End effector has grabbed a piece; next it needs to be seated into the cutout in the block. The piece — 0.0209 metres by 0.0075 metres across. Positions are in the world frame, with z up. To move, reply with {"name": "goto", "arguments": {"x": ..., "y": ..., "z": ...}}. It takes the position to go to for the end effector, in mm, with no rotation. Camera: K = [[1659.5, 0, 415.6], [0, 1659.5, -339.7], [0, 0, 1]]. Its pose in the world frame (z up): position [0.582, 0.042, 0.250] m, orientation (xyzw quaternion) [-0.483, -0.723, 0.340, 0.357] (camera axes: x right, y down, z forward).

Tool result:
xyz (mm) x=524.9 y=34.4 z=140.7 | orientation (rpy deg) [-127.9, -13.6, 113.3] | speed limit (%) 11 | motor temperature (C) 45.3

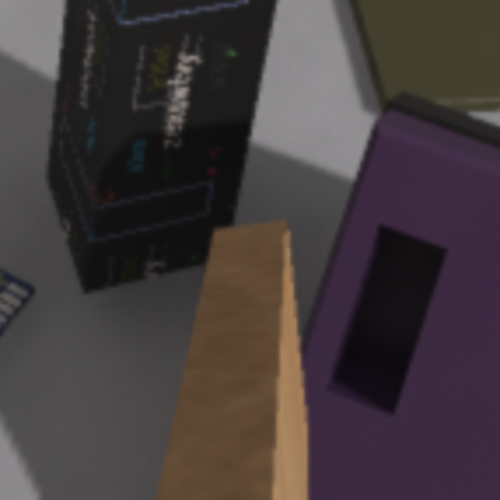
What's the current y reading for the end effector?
34.4

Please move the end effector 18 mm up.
{"name": "goto", "arguments": {"x": 524.9, "y": 34.4, "z": 158.7}}

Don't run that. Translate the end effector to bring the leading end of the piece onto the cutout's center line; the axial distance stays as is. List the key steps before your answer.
Now at x=524.9 y=34.4 z=140.7
Move by x=5.8 y=9.5 z=-6.8
x: 524.9 + 5.8 = 530.7
y: 34.4 + 9.5 = 43.9
z: 140.7 - 6.8 = 133.9
Answer: {"name": "goto", "arguments": {"x": 530.7, "y": 43.9, "z": 133.9}}
